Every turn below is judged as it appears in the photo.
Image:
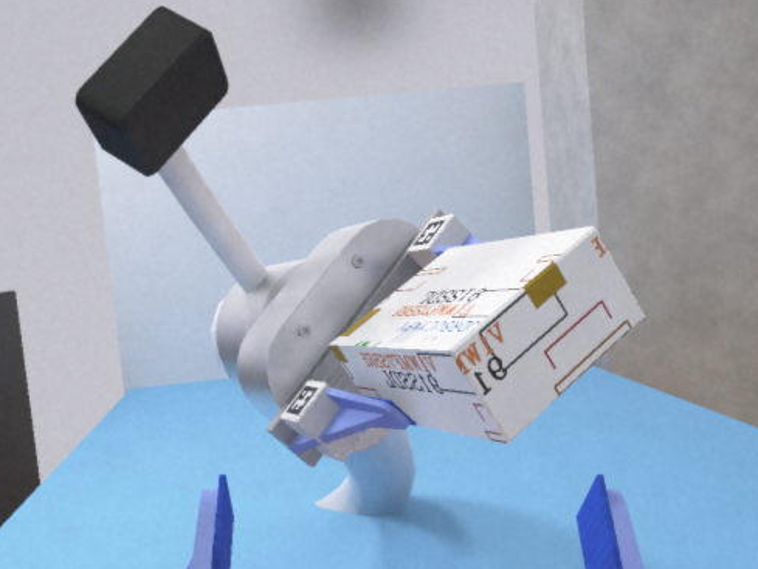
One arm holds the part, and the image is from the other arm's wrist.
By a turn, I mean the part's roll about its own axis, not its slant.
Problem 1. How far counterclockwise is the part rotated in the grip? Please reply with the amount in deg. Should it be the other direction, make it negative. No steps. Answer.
-14
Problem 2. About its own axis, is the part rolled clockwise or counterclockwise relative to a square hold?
Clockwise
